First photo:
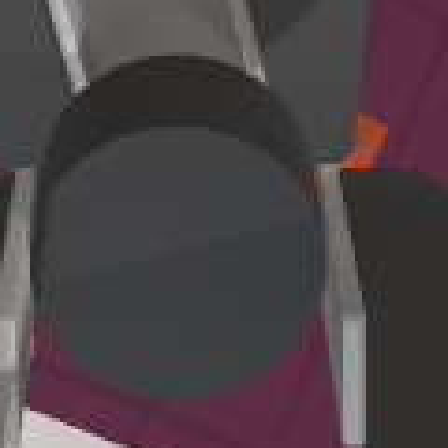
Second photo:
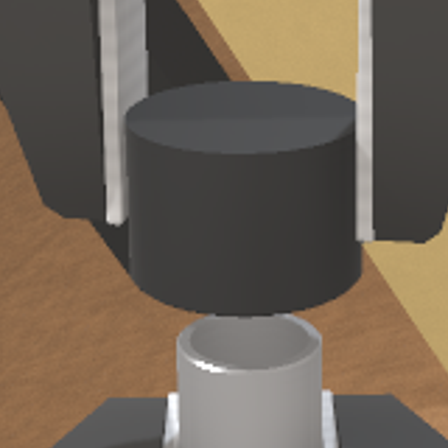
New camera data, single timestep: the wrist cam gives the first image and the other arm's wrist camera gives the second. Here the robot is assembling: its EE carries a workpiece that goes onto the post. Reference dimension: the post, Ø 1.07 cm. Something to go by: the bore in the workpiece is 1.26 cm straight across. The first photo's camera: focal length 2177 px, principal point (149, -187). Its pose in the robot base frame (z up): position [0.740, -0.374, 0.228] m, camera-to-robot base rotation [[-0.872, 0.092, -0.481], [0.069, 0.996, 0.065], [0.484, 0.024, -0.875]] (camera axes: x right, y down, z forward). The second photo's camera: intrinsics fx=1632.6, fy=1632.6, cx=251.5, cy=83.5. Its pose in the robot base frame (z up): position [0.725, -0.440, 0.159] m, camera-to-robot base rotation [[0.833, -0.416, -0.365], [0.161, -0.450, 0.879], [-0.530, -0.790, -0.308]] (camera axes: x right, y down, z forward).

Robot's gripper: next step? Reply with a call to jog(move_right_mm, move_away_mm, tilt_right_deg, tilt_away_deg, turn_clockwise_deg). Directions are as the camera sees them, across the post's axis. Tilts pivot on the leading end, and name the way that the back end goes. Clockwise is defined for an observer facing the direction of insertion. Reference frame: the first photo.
jog(-0.2, -0.3, 0, 0, 0)

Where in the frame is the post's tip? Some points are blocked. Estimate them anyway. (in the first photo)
(173, 143)

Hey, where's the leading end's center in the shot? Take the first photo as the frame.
(176, 180)

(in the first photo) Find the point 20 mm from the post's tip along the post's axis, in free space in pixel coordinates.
(174, 285)

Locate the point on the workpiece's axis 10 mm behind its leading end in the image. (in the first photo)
(177, 252)

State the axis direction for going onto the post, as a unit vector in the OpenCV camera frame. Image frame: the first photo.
[0.01, -0.24, 0.97]

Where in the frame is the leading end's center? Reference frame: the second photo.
(246, 269)

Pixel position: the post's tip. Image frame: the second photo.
(249, 338)

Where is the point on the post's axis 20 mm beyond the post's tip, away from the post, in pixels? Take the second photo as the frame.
(245, 75)

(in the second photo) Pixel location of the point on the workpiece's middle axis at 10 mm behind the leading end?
(244, 138)

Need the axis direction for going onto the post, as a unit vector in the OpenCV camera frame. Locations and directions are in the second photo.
[0.01, 0.96, 0.28]

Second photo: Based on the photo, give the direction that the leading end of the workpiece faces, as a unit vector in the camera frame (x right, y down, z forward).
[0.01, 0.96, 0.29]

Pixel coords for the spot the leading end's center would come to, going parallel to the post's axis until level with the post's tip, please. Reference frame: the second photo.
(247, 336)

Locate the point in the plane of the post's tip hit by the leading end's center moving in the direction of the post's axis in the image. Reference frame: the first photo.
(176, 147)
